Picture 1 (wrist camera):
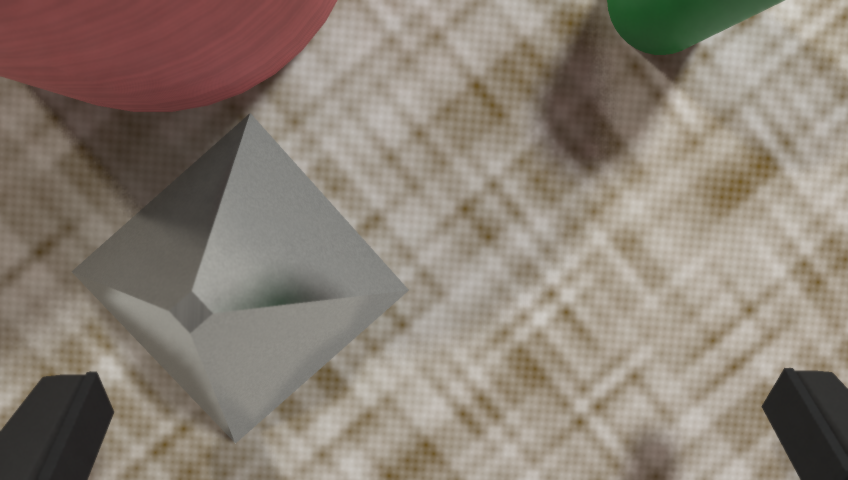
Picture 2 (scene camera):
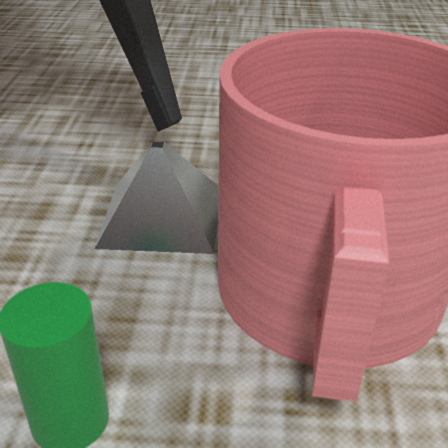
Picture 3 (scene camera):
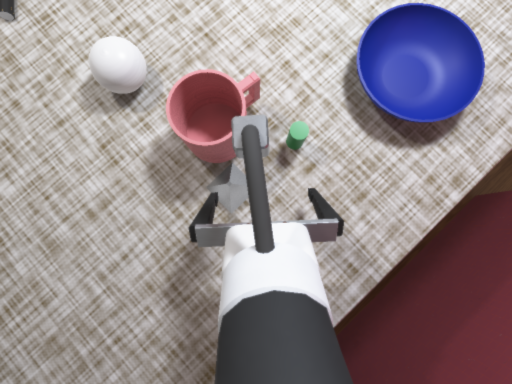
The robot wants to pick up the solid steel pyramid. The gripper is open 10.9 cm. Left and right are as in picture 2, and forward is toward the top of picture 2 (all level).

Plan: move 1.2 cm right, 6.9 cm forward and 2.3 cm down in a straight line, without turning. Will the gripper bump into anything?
No
